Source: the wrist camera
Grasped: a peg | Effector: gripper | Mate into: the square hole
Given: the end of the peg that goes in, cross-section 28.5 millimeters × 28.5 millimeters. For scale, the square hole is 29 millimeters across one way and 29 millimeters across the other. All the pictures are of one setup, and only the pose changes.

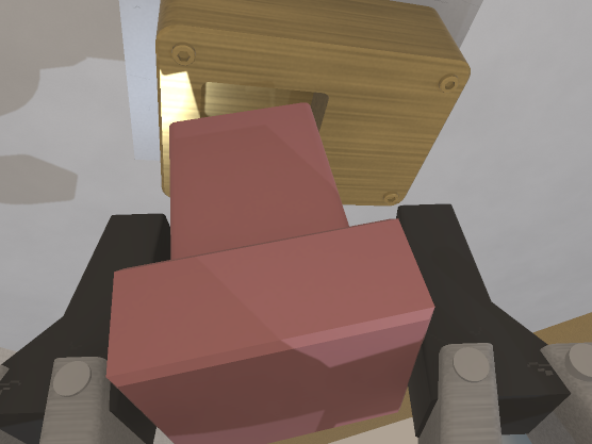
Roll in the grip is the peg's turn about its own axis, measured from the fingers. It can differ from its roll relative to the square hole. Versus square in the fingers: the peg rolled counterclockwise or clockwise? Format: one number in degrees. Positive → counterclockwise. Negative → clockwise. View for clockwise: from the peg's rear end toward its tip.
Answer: 0
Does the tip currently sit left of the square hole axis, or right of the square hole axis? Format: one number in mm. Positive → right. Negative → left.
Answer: -2.9
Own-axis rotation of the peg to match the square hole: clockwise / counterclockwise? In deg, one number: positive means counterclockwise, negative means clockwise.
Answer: -14
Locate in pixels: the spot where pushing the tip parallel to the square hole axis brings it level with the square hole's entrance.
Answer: (246, 124)

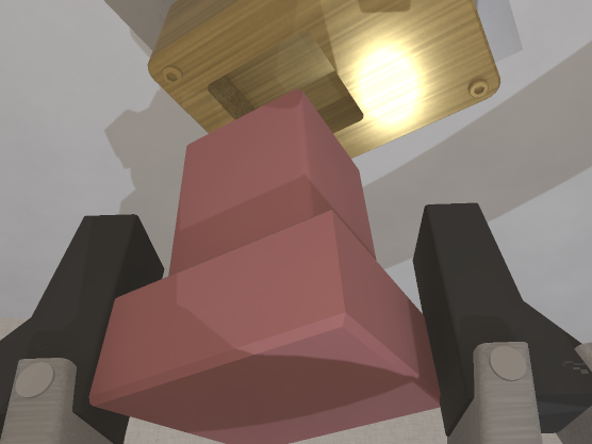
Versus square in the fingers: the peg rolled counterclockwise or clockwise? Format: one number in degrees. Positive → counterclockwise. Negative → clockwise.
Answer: 27
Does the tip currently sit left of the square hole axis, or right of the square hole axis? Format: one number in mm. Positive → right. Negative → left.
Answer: -2.1
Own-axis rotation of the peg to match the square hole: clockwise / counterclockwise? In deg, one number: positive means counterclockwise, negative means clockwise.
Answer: 2
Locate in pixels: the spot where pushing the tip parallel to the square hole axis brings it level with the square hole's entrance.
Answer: (279, 105)

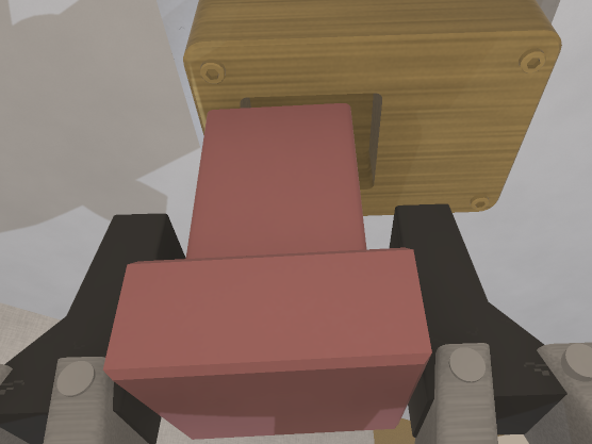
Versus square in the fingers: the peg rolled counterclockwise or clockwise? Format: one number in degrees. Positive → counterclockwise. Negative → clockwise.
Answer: 1
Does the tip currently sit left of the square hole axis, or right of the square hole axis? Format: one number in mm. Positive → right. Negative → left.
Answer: -6.3
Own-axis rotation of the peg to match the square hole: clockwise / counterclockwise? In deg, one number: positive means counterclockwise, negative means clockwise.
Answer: -1
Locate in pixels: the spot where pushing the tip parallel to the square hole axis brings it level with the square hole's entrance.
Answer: (285, 148)

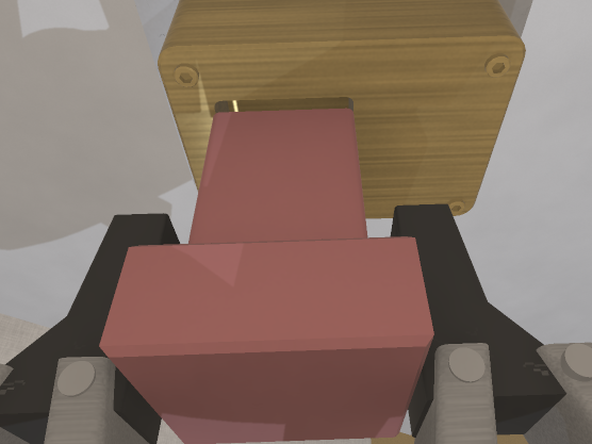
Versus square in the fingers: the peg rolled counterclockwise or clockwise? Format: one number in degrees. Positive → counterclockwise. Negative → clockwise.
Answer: 0
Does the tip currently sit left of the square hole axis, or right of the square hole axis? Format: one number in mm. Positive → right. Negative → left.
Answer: 0.0
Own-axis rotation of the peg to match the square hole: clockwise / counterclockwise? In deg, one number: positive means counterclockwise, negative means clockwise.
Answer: 0
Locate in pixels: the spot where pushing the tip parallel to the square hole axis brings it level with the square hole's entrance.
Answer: (288, 151)

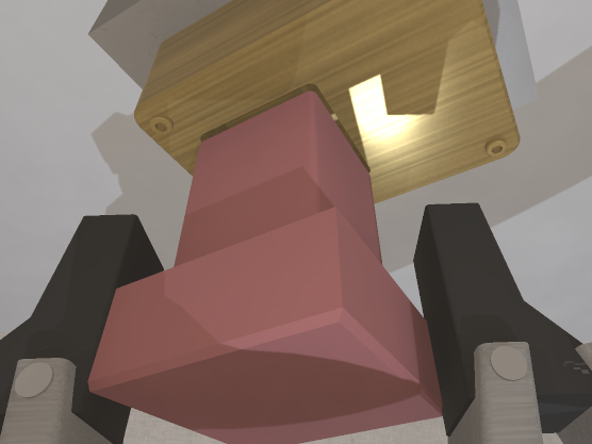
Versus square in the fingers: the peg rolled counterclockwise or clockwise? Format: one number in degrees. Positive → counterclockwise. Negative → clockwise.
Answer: 27
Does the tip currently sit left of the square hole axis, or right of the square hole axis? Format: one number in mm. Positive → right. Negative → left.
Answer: 0.0
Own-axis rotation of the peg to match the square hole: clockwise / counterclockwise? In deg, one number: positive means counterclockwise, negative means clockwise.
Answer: 0
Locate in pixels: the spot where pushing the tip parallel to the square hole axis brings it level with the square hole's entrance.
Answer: (288, 155)

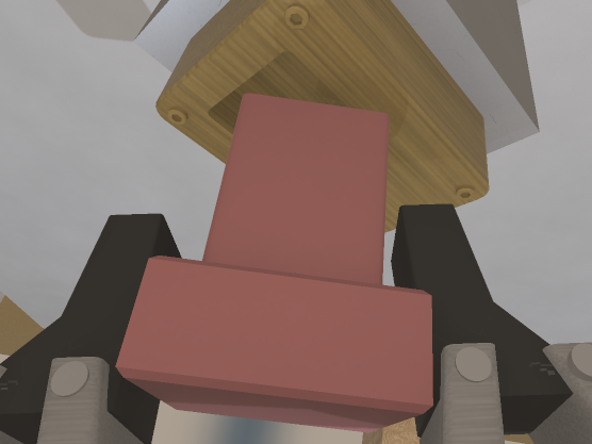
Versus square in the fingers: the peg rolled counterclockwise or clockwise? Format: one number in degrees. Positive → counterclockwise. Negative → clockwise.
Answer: -6
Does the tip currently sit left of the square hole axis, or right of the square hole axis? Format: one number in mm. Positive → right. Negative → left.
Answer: 5.8
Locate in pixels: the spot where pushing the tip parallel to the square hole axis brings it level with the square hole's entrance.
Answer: (317, 118)

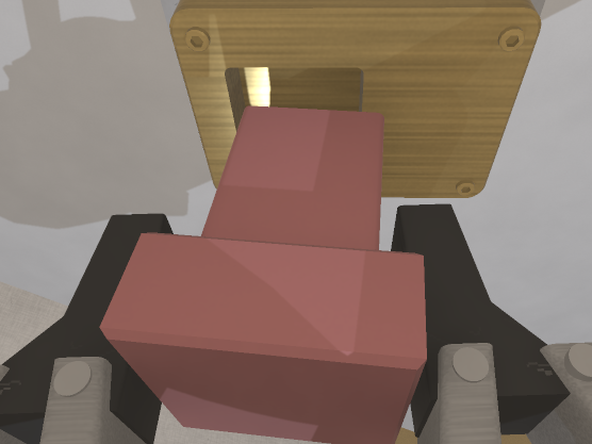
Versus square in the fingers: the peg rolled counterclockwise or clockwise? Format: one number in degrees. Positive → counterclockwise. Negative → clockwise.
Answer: 0
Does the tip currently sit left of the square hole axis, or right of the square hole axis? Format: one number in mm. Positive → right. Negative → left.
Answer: 4.7
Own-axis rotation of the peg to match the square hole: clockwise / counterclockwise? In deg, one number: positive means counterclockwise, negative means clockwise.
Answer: 0
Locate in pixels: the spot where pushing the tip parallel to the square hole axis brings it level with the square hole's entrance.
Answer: (316, 136)

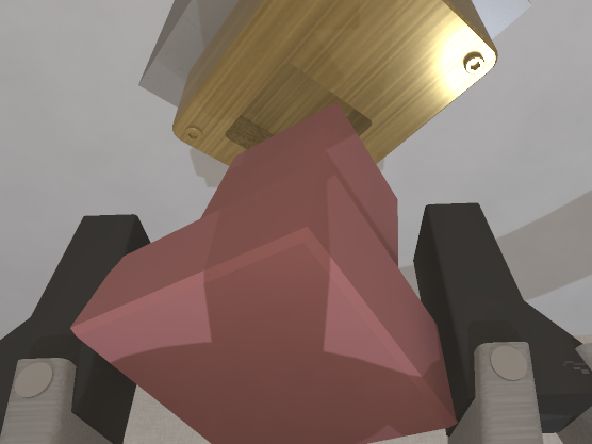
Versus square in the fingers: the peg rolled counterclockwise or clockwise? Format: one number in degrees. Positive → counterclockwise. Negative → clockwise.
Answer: 31
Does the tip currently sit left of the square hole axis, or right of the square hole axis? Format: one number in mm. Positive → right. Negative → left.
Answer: 4.6
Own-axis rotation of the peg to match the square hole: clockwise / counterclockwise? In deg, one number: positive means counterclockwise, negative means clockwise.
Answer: 18
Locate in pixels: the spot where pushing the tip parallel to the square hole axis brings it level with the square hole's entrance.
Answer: (315, 120)
